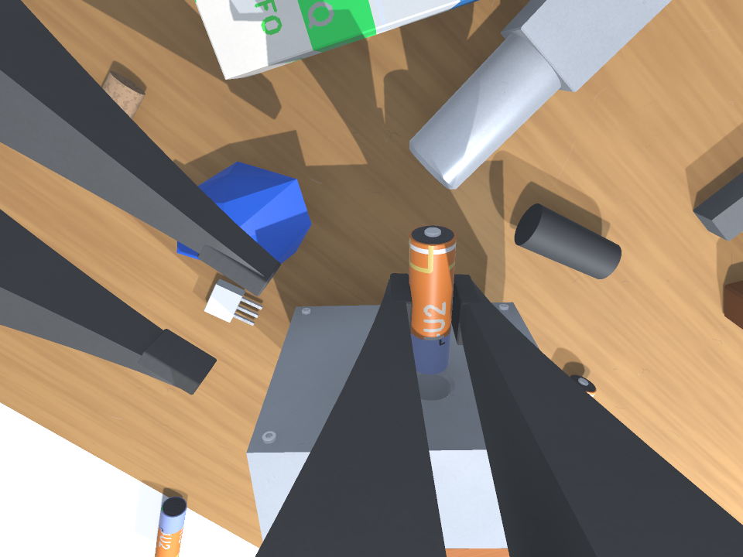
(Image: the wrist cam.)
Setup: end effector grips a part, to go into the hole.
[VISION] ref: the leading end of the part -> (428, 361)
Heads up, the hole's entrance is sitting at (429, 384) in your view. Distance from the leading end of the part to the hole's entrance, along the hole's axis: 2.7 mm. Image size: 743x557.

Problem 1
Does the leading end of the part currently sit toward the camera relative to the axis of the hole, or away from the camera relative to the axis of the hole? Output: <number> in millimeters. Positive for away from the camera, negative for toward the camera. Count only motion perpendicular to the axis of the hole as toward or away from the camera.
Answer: 9.2
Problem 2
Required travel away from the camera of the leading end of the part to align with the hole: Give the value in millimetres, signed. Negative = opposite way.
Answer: -9.2
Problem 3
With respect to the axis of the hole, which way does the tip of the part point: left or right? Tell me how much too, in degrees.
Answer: 0°
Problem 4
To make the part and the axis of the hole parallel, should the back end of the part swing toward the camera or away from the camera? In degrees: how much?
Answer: 6° away
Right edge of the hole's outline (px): (451, 385)
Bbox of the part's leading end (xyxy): [408, 349, 449, 375]
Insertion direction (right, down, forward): [0.03, 0.91, 0.42]
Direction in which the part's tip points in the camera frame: [0.04, 0.86, 0.50]
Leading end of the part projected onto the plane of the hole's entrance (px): (428, 368)
